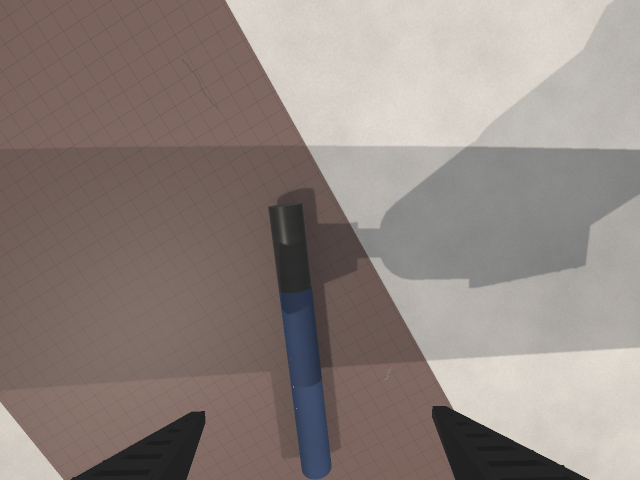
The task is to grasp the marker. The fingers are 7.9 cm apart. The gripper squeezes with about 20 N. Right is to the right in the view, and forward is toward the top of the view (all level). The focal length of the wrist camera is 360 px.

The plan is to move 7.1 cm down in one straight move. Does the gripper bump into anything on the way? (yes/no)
yes
